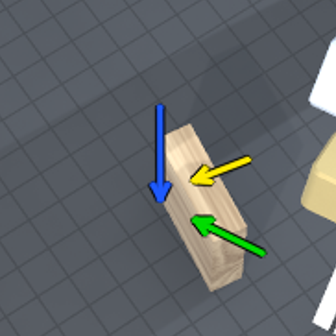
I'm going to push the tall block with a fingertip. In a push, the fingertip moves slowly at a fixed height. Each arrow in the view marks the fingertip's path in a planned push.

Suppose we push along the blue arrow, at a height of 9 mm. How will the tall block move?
It slides, and turns counterclockwise by about 20° (seen from above).
